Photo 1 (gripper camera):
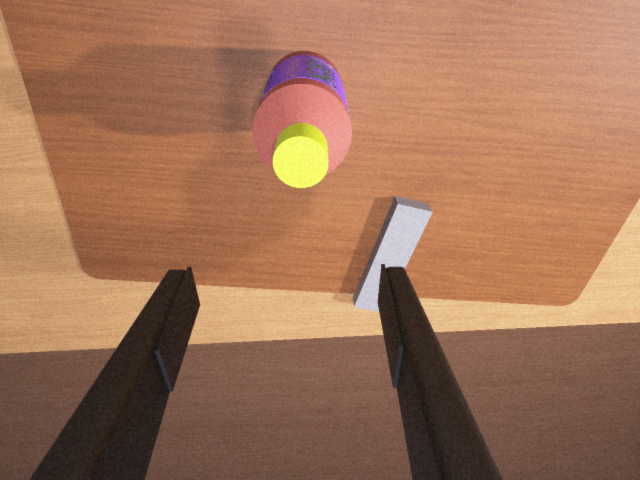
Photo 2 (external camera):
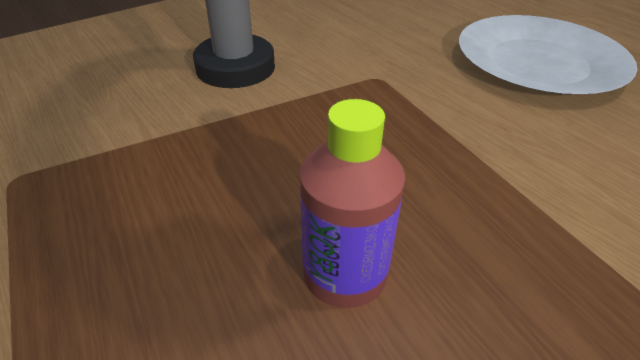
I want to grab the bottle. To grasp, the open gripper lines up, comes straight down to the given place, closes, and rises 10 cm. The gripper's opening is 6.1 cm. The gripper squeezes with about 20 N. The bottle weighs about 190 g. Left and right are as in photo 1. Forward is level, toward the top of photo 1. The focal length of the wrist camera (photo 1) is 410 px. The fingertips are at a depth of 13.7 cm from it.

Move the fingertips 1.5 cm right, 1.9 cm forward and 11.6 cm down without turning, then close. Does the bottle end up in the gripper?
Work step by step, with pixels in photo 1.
Open fingertips: (267, 116) and (380, 114)
Their height above the table: 10.3 cm
Way in: clear.
The fingers overlap it by 2.6 cm from their tips.
They meet a corner or a slope.
That's too steep for friction to hold.
Answer: No.

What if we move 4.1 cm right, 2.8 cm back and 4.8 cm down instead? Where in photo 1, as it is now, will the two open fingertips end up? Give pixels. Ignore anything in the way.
(318, 261) and (447, 259)

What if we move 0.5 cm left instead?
(180, 286) and (363, 283)

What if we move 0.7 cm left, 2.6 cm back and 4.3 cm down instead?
(212, 266) and (346, 264)

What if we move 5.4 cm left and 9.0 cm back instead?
(112, 434) and (245, 432)

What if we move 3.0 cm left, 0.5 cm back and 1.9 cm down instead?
(130, 262) and (291, 259)

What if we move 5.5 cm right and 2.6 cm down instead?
(354, 240) and (511, 238)

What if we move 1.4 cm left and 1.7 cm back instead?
(166, 321) and (337, 319)

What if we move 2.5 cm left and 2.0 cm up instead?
(95, 332) and (303, 329)
